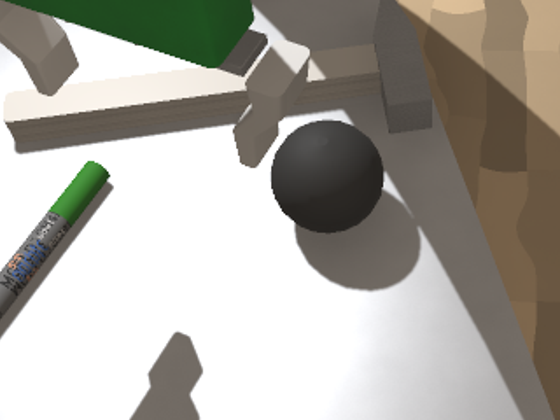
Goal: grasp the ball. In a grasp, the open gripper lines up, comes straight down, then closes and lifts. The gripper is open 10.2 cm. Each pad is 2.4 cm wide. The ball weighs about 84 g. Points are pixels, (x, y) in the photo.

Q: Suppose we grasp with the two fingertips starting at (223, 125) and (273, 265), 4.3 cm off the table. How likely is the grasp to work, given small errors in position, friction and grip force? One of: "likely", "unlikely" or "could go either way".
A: unlikely
